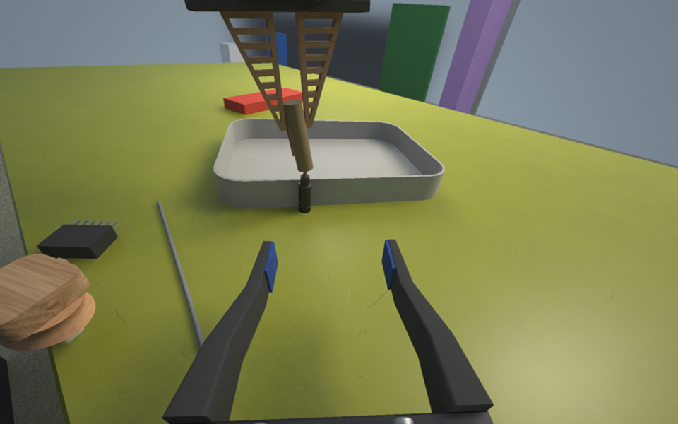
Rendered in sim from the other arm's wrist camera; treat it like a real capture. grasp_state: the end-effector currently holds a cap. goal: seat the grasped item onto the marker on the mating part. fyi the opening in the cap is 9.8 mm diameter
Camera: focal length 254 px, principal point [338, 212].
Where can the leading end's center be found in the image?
[305, 168]
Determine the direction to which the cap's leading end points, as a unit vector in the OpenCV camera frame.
[0.10, 0.78, 0.61]
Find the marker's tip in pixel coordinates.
[305, 170]
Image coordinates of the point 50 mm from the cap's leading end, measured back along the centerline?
[292, 106]
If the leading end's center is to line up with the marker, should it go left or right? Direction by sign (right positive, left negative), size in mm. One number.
0
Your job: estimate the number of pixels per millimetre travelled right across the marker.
1.2
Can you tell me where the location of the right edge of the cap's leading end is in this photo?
[313, 167]
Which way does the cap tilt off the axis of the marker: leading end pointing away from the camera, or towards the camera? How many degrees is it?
away, 0.5°
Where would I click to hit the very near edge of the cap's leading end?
[305, 172]
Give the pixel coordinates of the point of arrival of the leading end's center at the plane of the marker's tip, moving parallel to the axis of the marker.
[305, 170]
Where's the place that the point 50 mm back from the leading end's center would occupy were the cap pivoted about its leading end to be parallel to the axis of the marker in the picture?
[306, 105]
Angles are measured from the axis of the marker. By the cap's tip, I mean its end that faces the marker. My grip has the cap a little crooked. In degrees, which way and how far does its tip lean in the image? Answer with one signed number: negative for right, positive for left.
-11.0°
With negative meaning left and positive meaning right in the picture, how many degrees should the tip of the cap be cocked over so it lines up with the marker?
-11.0°
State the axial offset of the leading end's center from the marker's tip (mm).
2 mm
